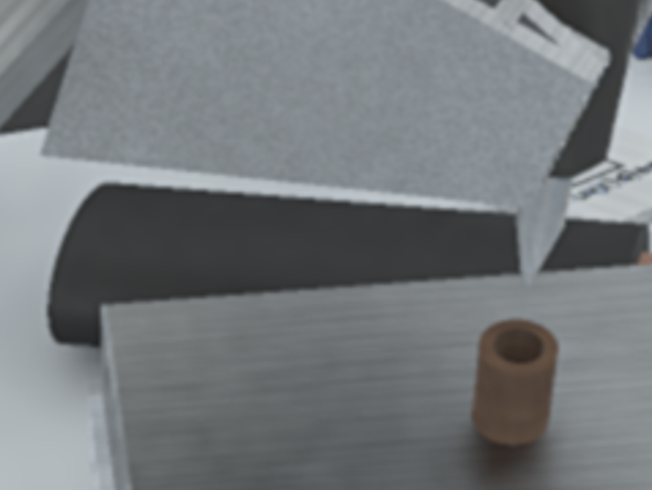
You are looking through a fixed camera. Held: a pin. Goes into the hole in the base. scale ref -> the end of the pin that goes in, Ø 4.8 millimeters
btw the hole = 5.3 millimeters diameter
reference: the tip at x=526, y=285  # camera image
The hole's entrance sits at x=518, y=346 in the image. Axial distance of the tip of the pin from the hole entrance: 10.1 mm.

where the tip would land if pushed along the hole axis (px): x=517, y=357
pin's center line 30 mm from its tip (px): x=586, y=4

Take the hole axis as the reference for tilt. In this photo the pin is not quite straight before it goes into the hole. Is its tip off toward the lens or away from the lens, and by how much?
Toward the lens, 17°

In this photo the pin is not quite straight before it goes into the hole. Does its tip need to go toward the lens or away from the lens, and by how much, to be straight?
Away from the lens, 17°
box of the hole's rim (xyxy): [493, 328, 544, 363]

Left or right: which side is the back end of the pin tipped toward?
Right
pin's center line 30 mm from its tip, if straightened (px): x=554, y=45

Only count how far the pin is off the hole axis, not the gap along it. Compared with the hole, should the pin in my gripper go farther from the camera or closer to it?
It should go farther from the camera.

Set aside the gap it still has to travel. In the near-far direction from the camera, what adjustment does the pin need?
Move it farther from the camera.
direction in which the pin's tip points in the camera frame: [-0.12, 0.85, 0.52]
